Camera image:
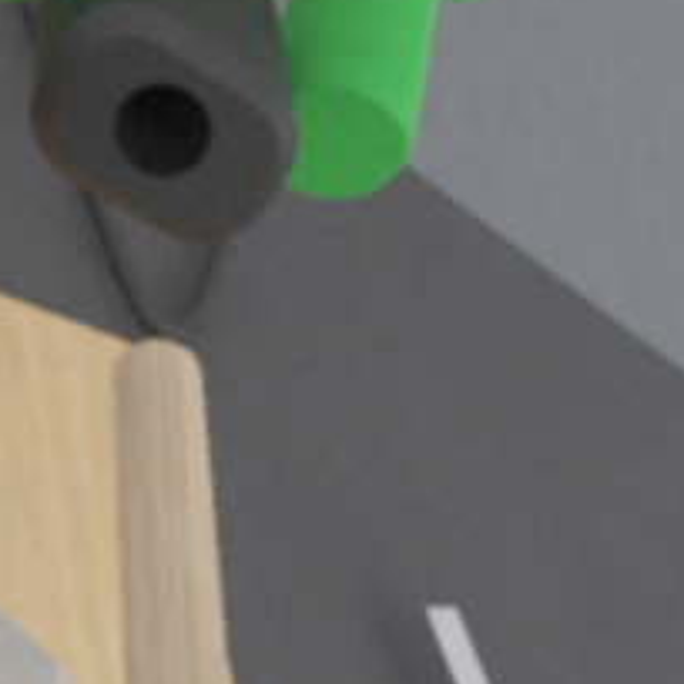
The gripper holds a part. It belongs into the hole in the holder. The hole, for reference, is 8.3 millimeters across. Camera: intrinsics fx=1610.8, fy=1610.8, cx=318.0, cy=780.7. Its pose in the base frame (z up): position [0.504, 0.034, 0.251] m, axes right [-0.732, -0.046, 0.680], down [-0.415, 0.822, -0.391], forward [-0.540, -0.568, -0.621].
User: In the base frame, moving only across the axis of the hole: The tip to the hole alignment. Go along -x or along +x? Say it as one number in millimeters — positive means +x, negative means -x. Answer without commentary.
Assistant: 4
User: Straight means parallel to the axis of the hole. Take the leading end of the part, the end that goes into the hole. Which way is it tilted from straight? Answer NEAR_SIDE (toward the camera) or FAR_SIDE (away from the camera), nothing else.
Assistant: NEAR_SIDE
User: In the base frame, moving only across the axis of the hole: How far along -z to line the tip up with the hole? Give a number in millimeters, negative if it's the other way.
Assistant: -7
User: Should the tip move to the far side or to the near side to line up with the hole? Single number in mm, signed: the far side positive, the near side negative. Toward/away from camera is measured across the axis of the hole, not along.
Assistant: -8
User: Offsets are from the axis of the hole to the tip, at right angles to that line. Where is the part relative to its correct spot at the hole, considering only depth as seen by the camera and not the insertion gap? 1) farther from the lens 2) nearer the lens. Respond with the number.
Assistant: 1
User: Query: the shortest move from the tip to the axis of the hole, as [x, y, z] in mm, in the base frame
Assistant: [4.3, -1.2, 7.2]
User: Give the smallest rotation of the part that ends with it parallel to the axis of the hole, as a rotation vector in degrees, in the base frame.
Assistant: [4, 1, -5]
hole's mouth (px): (162, 131)
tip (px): (155, 376)
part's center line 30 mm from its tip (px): (175, 671)
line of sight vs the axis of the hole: 27 degrees
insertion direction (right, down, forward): [-0.09, -0.75, 0.66]
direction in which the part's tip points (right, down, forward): [-0.10, -0.81, 0.57]
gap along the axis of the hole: 23 mm
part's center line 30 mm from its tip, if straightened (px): (166, 640)
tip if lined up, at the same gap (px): (171, 280)
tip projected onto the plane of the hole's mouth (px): (149, 223)
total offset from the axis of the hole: 9 mm
